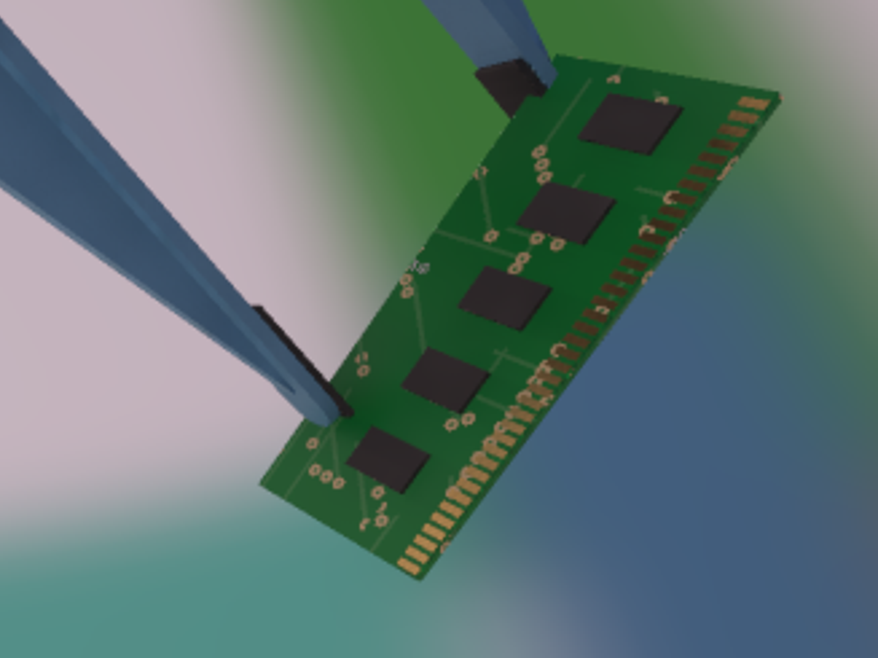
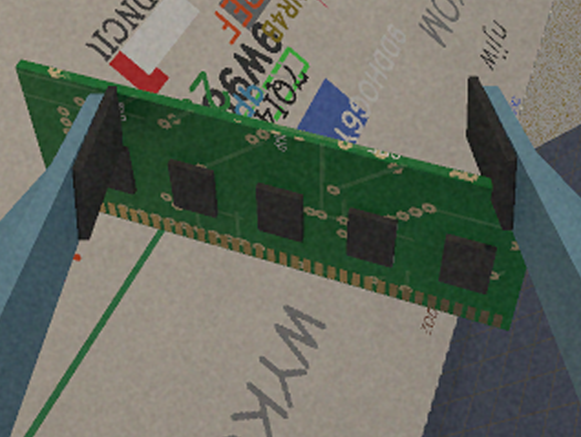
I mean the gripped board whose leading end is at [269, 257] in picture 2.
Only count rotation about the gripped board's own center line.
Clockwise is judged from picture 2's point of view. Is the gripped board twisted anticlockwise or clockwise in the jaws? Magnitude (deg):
clockwise, 19°

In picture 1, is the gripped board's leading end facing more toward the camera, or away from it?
toward

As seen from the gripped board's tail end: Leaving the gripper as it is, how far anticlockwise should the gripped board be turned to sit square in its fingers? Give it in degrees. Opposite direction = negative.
19

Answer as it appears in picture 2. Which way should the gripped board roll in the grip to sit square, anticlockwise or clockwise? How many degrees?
anticlockwise, 19°
